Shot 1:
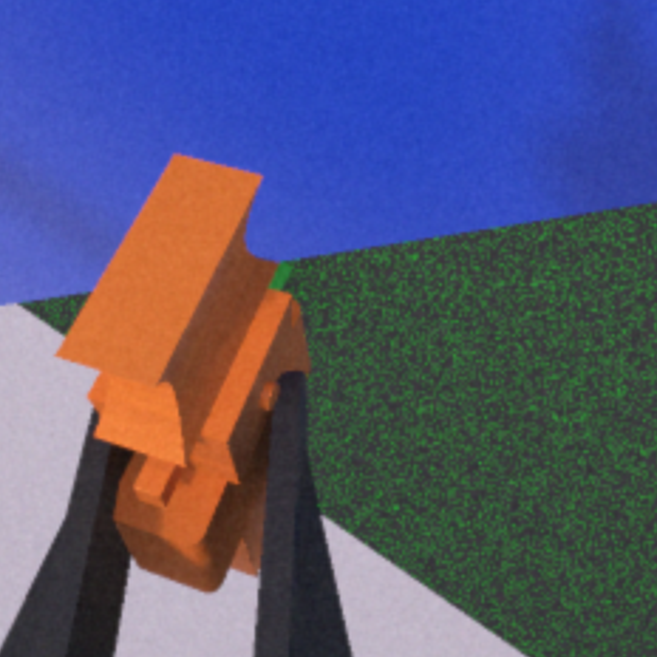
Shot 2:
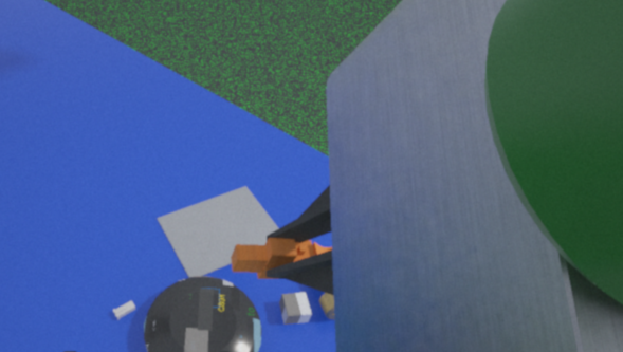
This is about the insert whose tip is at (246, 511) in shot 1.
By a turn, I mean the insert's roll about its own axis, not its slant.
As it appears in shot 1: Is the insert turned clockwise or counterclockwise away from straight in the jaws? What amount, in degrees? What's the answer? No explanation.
19 degrees clockwise

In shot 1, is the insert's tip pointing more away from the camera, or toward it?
Away

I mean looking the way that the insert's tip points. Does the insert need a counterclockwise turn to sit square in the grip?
Yes

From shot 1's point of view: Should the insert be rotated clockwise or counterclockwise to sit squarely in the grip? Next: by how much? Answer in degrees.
19 degrees counterclockwise

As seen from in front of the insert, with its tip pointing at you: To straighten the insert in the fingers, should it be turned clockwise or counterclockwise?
Clockwise
